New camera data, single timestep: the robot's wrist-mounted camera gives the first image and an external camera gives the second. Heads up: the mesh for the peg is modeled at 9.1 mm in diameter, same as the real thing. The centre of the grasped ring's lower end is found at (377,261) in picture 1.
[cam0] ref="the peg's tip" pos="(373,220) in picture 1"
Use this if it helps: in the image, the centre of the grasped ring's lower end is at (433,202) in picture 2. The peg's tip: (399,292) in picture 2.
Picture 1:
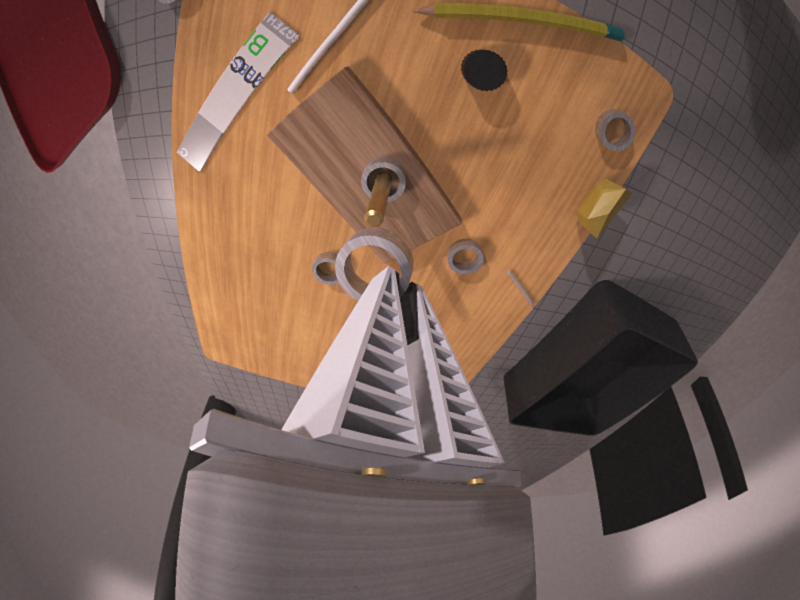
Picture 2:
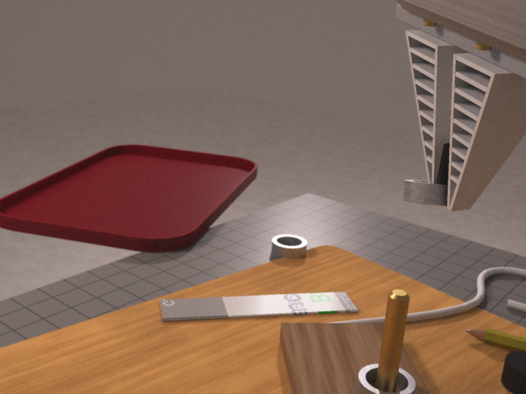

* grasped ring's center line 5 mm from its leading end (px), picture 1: (374,268)
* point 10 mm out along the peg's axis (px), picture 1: (370,231)
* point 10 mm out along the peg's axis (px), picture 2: (402,271)
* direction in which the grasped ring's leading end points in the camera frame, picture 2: [-0.08, 0.99, 0.08]
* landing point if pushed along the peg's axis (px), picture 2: (420,291)
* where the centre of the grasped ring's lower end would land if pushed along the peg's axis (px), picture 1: (387,207)
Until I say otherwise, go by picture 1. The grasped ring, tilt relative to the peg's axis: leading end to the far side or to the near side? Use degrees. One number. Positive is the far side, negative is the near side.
+11
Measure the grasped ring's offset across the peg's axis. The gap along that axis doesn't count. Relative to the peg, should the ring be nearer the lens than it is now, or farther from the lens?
Farther
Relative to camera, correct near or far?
Far
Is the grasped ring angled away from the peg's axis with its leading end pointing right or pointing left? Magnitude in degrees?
right, 8°
